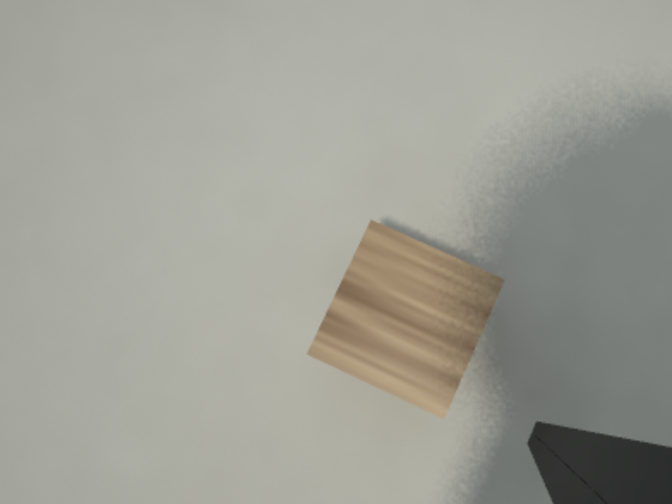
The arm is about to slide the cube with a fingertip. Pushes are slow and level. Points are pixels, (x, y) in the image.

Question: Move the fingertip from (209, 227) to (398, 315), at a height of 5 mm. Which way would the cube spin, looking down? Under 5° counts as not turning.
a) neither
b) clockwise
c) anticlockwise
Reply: a
